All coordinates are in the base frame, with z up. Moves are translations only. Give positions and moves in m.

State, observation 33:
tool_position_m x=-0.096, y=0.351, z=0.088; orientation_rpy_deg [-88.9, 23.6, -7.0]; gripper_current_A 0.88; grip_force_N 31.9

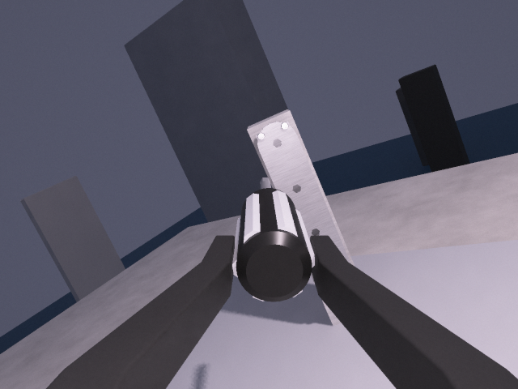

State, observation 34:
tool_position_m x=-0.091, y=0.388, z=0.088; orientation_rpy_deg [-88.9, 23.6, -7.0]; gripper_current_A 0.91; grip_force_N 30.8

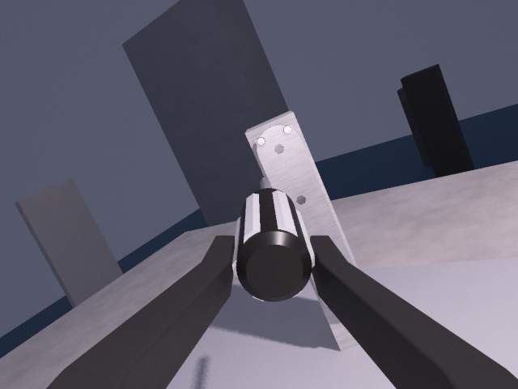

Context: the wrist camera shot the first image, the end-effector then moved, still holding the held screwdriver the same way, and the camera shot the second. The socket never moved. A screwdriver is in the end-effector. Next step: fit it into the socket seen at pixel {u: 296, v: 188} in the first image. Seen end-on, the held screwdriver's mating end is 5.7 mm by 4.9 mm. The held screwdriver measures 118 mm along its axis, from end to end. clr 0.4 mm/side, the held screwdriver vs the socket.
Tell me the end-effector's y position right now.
0.388

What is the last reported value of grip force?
30.8 N

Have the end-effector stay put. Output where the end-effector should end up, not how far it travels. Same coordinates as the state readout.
x=-0.091, y=0.388, z=0.088
